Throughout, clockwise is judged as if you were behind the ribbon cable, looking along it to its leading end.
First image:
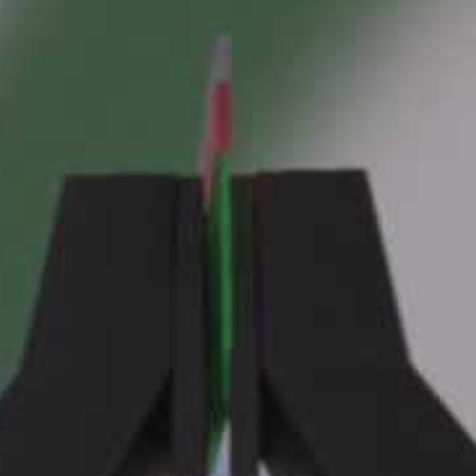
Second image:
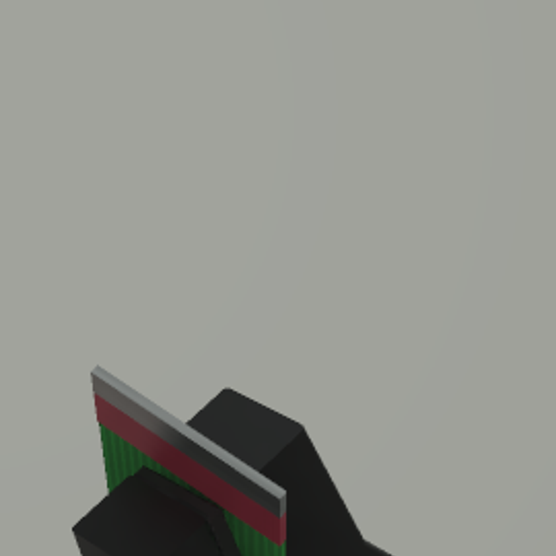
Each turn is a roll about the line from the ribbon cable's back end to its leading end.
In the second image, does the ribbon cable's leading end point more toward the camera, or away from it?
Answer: Toward
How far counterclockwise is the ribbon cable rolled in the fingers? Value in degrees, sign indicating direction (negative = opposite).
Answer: -6
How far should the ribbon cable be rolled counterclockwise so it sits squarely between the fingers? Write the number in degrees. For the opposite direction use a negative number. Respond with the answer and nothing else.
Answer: 6
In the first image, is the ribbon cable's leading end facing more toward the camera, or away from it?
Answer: Away
